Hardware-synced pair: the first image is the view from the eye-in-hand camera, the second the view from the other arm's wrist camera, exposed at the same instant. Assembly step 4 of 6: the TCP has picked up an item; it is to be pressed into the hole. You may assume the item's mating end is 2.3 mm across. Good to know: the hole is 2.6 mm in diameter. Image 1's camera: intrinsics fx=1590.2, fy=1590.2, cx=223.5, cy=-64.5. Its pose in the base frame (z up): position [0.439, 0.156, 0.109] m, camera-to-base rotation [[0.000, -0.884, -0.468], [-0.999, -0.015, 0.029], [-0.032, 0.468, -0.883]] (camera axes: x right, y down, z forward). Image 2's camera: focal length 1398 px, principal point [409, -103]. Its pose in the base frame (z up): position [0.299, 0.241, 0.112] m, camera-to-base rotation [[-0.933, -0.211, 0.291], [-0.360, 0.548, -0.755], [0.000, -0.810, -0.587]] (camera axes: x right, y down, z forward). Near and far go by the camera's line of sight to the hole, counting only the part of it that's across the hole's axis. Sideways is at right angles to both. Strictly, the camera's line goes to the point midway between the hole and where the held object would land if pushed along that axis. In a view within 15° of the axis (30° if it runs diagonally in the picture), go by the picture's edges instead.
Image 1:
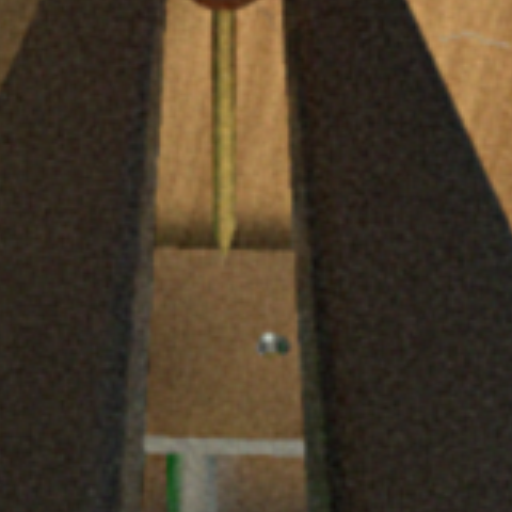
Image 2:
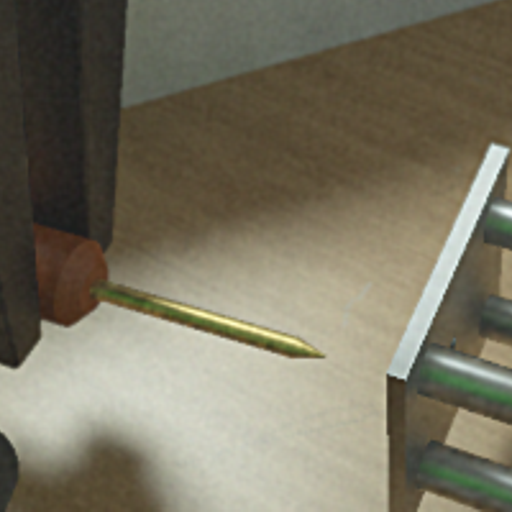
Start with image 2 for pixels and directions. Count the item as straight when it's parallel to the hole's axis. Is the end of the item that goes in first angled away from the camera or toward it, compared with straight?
toward

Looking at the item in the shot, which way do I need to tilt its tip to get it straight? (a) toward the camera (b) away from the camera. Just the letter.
b

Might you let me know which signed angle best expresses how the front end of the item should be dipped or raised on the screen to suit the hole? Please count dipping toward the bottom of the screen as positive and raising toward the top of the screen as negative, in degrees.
+2°

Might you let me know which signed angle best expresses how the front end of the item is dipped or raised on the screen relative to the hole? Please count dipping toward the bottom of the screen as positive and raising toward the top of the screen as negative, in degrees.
-2°

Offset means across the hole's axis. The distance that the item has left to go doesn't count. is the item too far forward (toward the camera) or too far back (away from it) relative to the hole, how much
too far forward, 1.8 mm

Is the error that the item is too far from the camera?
No
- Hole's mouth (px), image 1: [272, 345]
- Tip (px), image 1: [224, 254]
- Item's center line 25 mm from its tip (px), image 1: [224, 27]
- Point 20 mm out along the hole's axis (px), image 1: [276, 182]
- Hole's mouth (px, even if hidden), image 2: [434, 343]
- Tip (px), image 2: [325, 356]
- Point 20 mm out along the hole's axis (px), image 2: [262, 287]
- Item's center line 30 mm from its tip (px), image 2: [80, 283]
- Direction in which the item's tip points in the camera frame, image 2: [0.93, 0.17, -0.32]
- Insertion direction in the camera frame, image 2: [0.93, 0.21, -0.29]
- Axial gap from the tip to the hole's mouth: 10.4 mm
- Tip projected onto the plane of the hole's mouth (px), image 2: [418, 387]
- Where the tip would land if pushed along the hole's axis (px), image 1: [224, 337]
